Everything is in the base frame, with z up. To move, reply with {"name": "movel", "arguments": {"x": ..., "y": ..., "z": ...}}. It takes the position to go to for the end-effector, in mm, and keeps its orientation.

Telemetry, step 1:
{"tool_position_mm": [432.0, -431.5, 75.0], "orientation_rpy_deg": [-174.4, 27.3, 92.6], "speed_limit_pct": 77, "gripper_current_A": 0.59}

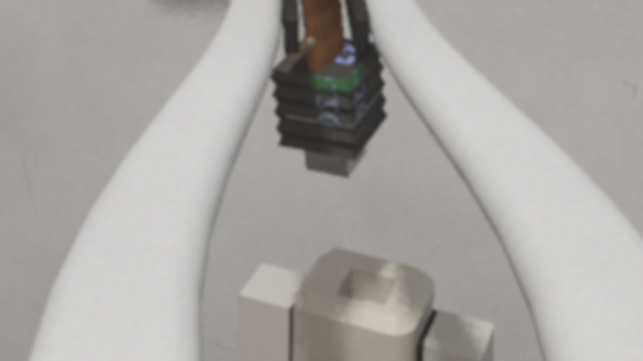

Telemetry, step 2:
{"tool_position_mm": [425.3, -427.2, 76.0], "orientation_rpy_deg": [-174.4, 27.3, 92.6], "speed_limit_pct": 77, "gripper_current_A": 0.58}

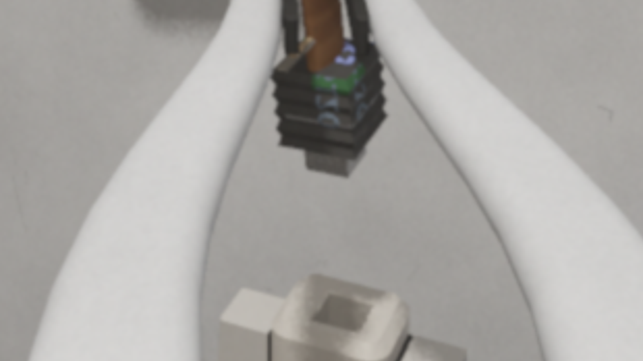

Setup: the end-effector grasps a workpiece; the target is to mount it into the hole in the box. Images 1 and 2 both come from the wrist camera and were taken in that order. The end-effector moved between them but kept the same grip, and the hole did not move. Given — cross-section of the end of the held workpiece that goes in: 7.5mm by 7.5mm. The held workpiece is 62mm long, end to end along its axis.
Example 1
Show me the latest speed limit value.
77%

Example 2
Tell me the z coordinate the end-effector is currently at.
76.0

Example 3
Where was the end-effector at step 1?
[432.0, -431.5, 75.0]

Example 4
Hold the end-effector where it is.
{"name": "movel", "arguments": {"x": 425.3, "y": -427.2, "z": 76.0}}
